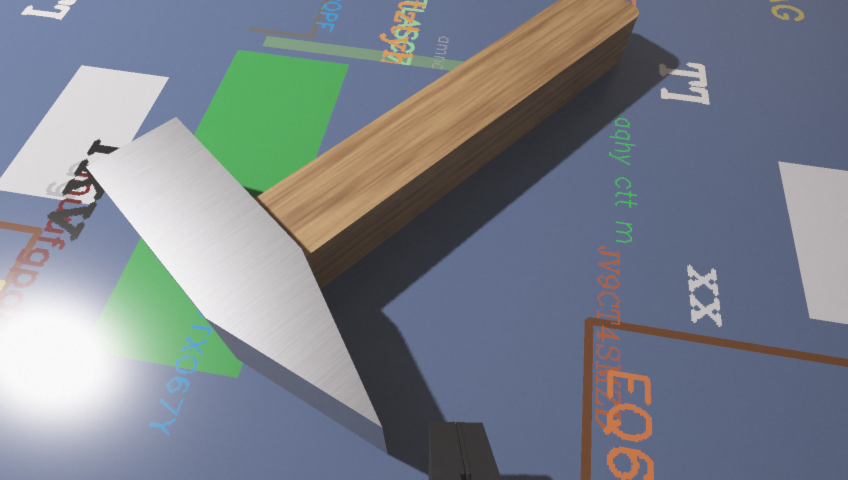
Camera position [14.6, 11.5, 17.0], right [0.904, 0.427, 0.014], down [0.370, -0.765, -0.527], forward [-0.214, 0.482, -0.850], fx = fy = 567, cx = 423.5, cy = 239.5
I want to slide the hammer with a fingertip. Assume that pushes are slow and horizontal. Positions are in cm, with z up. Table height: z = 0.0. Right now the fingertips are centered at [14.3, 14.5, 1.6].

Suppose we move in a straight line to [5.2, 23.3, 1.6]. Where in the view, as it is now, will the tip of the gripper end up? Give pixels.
[324, 121]

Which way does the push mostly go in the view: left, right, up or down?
up

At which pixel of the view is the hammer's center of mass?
[255, 248]

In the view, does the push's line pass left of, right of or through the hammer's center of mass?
Right of it

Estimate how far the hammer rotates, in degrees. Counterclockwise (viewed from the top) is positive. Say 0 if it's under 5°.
40

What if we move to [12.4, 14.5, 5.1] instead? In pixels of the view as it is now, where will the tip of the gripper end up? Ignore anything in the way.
[382, 389]

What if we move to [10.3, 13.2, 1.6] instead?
[295, 442]
